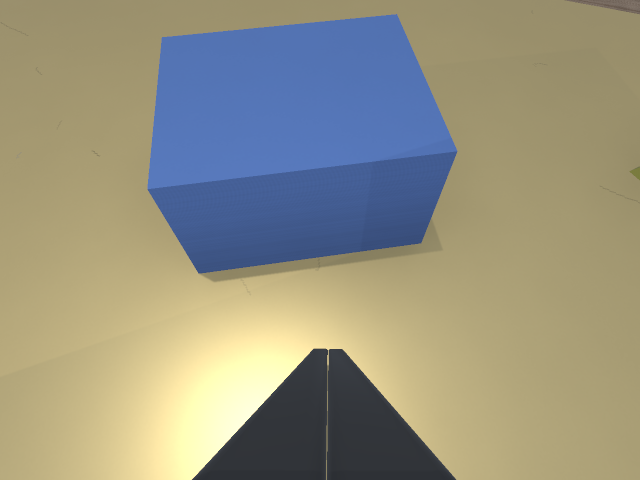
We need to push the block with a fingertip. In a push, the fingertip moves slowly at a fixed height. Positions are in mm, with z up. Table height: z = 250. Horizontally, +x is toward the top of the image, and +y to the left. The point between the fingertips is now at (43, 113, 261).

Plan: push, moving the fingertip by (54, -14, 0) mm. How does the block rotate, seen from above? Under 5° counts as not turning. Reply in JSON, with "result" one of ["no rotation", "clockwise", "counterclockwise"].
{"result": "counterclockwise"}
